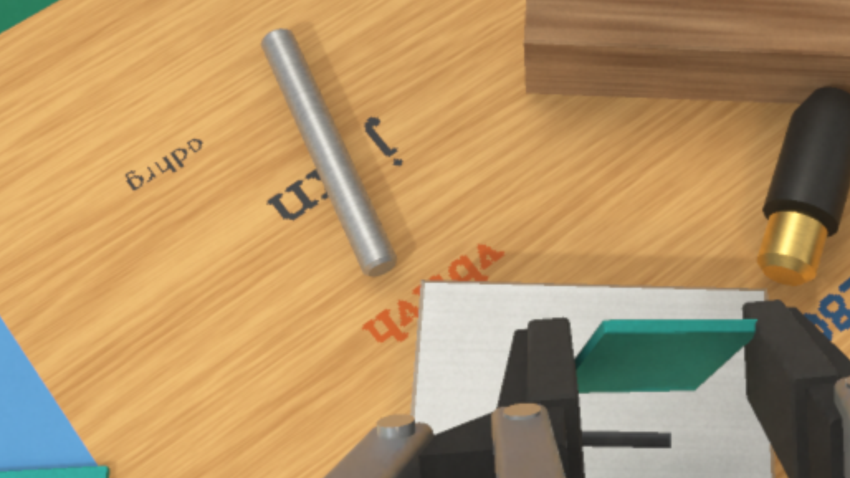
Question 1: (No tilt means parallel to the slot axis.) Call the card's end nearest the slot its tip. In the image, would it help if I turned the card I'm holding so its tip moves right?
Yes
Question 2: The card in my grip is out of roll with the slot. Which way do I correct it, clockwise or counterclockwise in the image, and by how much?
Clockwise, by 6°.
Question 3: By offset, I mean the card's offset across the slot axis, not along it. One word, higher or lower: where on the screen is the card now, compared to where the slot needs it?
higher
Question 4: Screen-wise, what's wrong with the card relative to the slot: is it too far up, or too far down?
It's too far up on the screen.
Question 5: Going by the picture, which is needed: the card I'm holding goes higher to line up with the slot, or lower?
lower
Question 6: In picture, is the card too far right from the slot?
Yes
